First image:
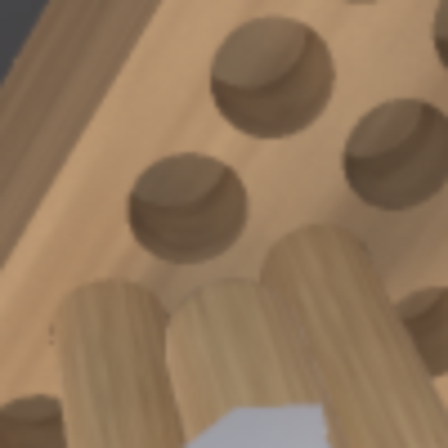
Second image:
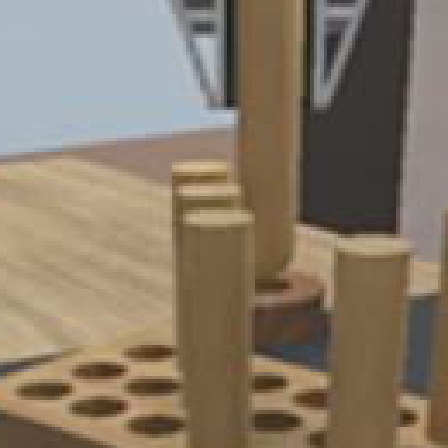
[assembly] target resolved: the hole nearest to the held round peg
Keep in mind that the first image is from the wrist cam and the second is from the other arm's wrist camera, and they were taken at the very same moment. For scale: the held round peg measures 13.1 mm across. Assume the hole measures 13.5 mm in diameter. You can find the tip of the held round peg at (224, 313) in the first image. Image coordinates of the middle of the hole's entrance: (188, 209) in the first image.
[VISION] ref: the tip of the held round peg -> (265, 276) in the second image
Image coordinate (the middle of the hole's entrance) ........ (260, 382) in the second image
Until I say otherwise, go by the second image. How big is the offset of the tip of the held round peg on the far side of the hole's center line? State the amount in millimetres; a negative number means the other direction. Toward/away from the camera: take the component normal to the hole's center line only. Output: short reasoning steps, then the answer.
The second image: tip at (265, 276), hole at (260, 382)
The first image: tip at (224, 313), hole at (188, 209)
Let g be the gap along the axis, d the offset away from the second image's camera, and s the offset to the right in the second image
s ≈ 0.7 mm
In the second image it looks 22.5 mm out along the axis: 0.95 g + 0.32 d = 22.5
In the first image it looks 0.2 mm across the axis (right is positive): -0.99 d + 0.14 s = 0.2
Solving: g = 23.7 mm, d = -0.1 mm
Final answer: -0.1
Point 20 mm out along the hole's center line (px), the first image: (217, 300)
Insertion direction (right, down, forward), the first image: [-0.28, -0.60, 0.75]
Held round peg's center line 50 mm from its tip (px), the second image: (269, 18)
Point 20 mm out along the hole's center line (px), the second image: (261, 294)
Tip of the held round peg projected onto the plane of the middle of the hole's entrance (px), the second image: (263, 382)
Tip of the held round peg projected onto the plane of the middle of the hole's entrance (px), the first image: (188, 204)
